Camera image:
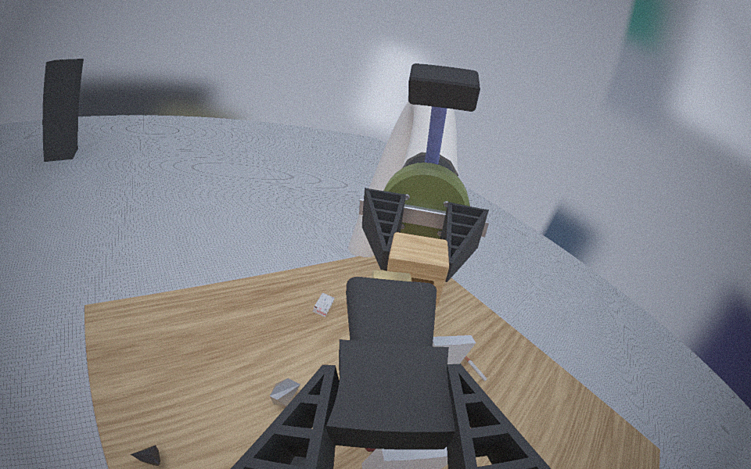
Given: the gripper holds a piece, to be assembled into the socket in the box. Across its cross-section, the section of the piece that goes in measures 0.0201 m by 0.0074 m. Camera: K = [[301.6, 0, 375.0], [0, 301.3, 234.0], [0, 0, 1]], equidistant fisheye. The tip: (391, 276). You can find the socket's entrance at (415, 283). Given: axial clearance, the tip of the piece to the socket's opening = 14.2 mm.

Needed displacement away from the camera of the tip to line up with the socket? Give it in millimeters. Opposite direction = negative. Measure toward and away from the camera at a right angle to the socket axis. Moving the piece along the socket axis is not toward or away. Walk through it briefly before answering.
Tip at (391, 276), socket at (415, 283)
Gap along the axis ≈ 14.2 mm
Pushed straight in, it lands at (394, 261)
Its miss has a component of 19.2 px closer to the camera
Scale that way ≈ 1.39 px/mm
Offset = 19.2 / 1.39 = 13.8 mm
=> 13.8
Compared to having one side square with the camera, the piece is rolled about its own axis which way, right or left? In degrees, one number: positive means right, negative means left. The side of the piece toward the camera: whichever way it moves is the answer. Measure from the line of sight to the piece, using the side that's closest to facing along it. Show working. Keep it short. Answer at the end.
Across its tip, its midline runs from (372, 275) to (409, 278)
Square to the camera, that would run from (372, 277) to (409, 276)
So it's rolled about 8° right
=> 8
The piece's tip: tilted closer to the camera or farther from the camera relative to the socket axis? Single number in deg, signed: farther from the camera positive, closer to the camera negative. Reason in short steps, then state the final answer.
If it were straight, the piece would be seen about 38° from end-on
It's seen about 40° from end-on
Its back end leans 40 - 38 = 2° farther from the camera, so its tip points closer to the camera
=> -2
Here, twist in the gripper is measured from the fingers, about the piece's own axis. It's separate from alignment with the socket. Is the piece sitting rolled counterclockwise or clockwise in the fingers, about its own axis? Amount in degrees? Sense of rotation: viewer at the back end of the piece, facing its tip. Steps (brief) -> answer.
Across its tip, its midline runs from (372, 275) to (409, 278)
Square in the fingers, that would run from (372, 277) to (409, 276)
So it's rolled about 8° clockwise
=> 8° clockwise
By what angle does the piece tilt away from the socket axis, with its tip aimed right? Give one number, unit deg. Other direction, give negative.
-7
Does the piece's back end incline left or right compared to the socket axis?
Right
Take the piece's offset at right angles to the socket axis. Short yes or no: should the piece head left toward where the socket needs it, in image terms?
No
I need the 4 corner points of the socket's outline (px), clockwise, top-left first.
(399, 275), (434, 281), (432, 291), (397, 286)
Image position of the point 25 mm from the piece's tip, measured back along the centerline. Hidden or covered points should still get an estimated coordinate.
(391, 311)
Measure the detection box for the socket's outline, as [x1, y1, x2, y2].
[397, 275, 434, 291]
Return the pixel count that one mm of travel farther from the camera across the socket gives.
1.3
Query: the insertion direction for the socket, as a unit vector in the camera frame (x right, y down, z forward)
[0.16, -0.49, 0.85]
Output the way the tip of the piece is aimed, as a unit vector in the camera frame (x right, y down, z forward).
[0.03, -0.53, 0.85]
